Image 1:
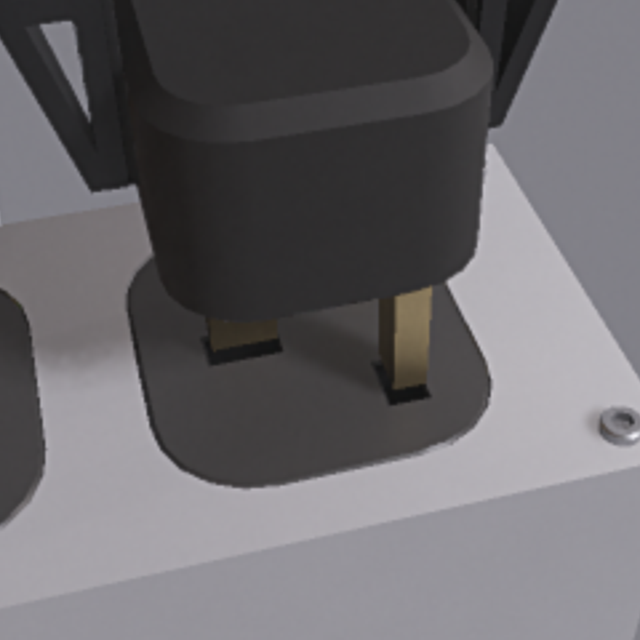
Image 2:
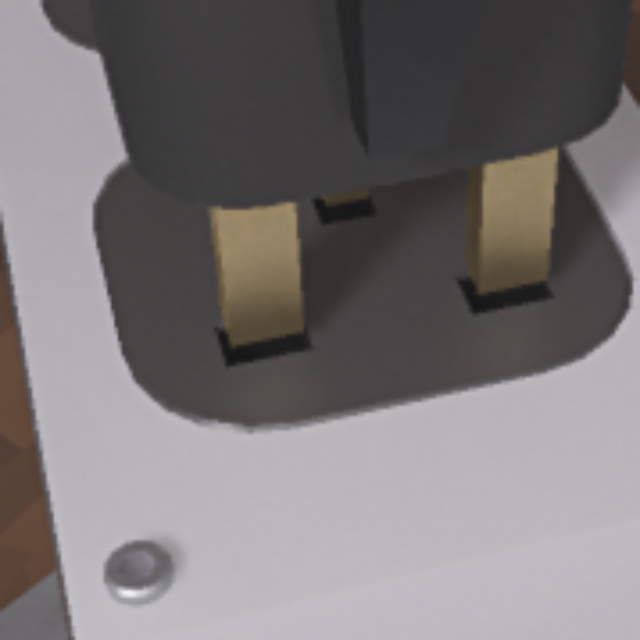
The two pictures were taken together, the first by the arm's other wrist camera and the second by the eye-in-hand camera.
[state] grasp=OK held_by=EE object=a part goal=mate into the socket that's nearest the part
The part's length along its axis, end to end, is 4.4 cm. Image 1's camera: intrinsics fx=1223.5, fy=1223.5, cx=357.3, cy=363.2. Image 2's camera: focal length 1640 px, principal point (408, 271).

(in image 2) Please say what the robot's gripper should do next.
It's lined up and straight, so slide it straight in.
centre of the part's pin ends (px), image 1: (302, 324)
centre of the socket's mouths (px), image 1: (301, 333)
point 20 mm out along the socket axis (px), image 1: (295, 203)
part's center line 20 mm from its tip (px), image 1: (296, 193)
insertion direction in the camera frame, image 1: [0.00, 0.71, 0.70]
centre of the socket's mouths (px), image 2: (357, 239)
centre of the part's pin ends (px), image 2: (357, 230)
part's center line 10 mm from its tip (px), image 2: (355, 146)
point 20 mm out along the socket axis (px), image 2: (351, 66)
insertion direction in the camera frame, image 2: [0.00, 0.71, 0.70]
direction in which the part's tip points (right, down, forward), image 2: [0.00, 0.71, 0.70]
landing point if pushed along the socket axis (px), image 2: (358, 241)
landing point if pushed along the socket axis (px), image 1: (302, 333)
